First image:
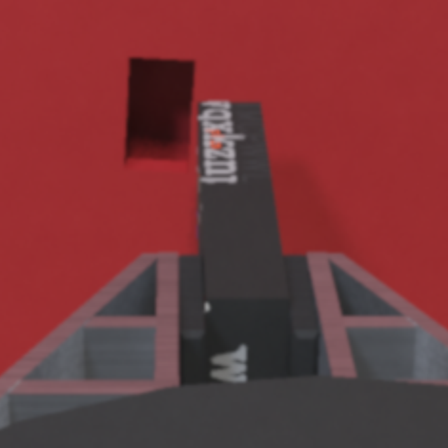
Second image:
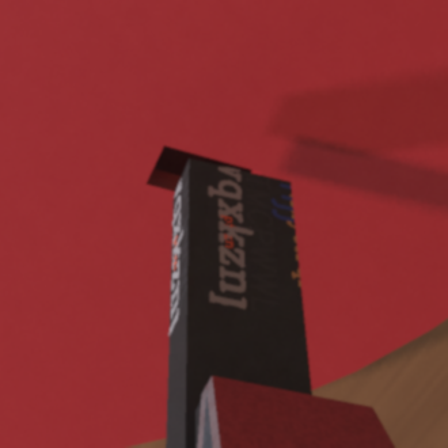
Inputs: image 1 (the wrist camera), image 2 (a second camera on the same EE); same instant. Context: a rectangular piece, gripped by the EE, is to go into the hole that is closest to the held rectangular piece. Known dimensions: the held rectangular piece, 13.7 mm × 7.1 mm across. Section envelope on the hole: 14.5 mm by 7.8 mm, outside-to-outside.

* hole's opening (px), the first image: (159, 115)
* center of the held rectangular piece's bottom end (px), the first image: (228, 157)
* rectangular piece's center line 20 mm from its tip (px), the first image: (234, 236)
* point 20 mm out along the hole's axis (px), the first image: (157, 186)
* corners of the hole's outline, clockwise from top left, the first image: (129, 56), (195, 60), (188, 172), (123, 169)
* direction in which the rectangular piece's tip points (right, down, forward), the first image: [0.00, -0.42, 0.91]
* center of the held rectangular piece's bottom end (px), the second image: (231, 189)
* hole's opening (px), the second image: (203, 178)
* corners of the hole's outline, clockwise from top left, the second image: (164, 145), (261, 172), (241, 209), (145, 184)
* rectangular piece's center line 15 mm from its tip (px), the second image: (235, 282)
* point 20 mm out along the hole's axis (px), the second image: (203, 293)
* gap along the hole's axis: 0.93 cm
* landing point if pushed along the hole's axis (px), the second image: (230, 140)
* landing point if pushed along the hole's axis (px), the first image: (225, 126)
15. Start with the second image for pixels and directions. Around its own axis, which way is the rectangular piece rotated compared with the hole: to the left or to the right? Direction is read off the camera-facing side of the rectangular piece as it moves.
left
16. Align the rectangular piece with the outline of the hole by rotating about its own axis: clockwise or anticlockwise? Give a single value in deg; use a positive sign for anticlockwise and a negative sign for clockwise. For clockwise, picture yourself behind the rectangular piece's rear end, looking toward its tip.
-3
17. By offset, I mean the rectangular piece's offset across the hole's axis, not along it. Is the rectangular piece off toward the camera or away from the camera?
toward the camera
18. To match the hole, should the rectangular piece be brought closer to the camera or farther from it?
Farther
